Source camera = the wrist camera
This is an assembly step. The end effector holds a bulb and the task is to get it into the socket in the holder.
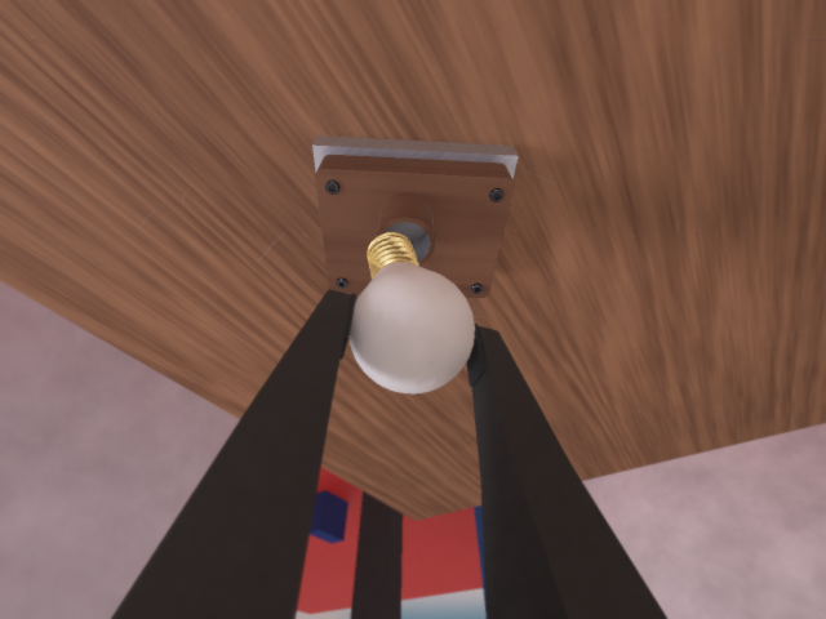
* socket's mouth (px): [405, 244]
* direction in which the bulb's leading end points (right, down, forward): [-0.21, -0.71, 0.67]
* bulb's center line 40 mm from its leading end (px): [419, 357]
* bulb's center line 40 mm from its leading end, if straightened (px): [381, 350]
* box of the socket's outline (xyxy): [380, 222, 430, 264]

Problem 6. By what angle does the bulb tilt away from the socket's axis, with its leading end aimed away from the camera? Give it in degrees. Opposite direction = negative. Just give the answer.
-4

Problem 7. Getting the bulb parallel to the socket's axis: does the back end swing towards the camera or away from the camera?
towards

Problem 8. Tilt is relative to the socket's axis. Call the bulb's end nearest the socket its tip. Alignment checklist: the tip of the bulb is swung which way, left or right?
left
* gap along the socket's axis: 3.9 mm
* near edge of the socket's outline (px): [406, 222]
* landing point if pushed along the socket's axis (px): [390, 243]
